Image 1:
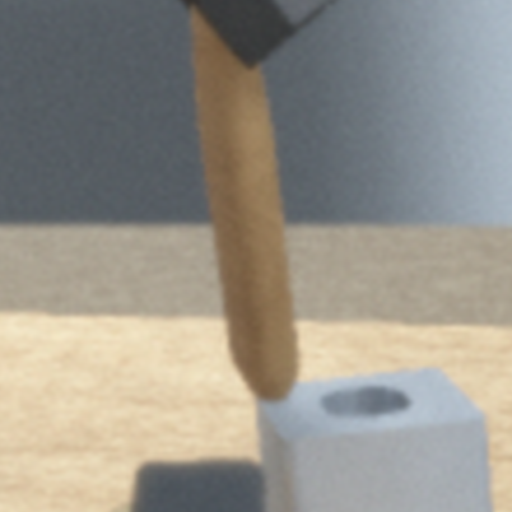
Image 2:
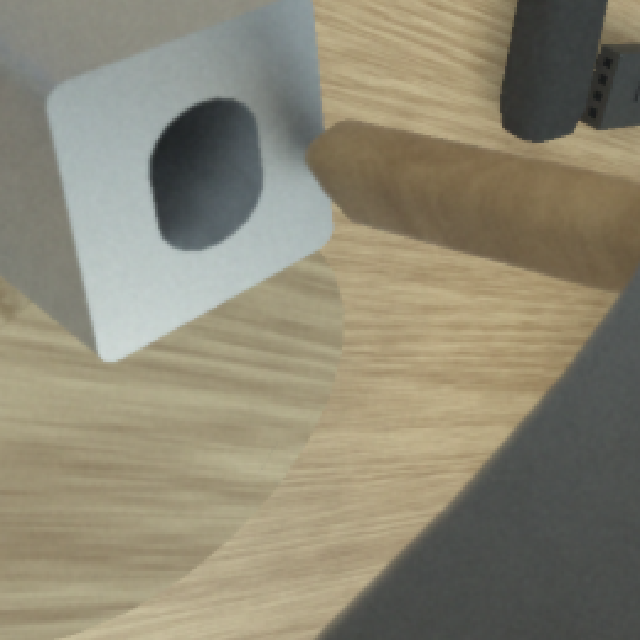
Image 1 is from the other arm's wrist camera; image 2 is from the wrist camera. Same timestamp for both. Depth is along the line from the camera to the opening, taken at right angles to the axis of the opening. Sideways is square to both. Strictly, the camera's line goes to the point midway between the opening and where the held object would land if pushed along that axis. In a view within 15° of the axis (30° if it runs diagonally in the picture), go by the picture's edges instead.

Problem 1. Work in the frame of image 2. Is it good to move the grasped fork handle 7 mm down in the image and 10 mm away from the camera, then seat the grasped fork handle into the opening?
No. That move goes the wrong way. Tilt the grasped fork handle's tail end 12° down in the image and 9° away from the camera, pivoting on its leading end. Twist it 17° clockwise, as seen from its tail end. Shift the grasped fork handle 7 mm down in the image and 10 mm towards the camera. Then push it straight in.
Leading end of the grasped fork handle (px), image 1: (268, 390)
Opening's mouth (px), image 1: (364, 401)
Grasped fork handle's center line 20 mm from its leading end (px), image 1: (250, 245)
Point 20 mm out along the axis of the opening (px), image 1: (352, 241)
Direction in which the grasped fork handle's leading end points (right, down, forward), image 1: [0.14, 0.90, 0.41]
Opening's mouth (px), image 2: (208, 175)
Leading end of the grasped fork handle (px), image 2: (329, 166)
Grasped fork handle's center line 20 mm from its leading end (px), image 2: (476, 201)
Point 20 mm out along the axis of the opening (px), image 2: (353, 272)
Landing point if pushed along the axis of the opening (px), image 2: (318, 159)
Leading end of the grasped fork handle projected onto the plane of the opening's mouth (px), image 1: (270, 404)
